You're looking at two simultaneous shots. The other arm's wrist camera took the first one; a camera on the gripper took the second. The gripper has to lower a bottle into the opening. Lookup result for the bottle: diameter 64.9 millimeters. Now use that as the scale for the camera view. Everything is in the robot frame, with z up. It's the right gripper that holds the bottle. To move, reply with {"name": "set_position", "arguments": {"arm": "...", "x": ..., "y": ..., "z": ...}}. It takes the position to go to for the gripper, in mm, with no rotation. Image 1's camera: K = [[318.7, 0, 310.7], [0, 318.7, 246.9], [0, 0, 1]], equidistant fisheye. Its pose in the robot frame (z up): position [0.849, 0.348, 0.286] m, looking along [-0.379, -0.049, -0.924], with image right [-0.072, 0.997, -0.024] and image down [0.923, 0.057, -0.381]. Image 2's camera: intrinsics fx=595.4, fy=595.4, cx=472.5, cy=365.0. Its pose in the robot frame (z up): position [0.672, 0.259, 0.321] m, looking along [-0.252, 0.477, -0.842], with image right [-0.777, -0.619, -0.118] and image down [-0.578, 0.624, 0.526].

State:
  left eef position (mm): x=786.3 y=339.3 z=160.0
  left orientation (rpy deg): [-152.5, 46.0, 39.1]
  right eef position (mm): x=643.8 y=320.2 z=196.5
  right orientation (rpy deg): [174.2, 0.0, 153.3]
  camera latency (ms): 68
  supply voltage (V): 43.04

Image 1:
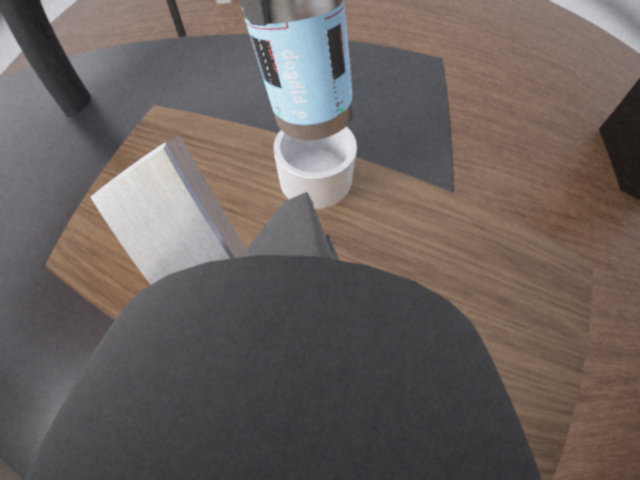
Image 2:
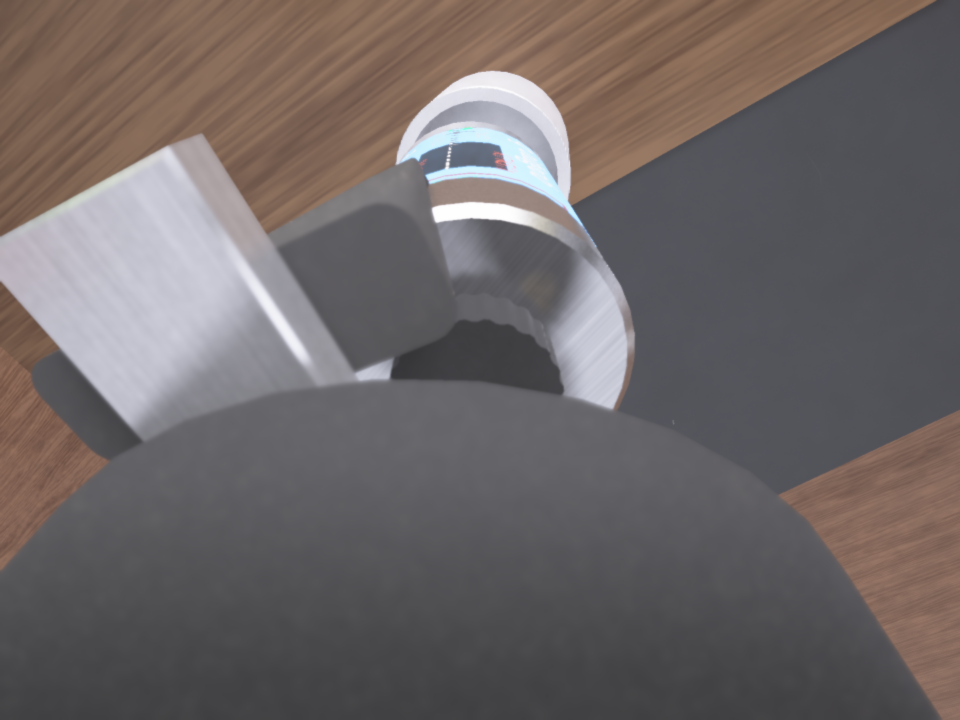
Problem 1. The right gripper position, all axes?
x=643.8 y=320.2 z=196.5
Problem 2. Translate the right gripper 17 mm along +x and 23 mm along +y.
{"name": "set_position", "arguments": {"arm": "right", "x": 660.8, "y": 343.2, "z": 196.5}}
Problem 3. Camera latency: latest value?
68 ms
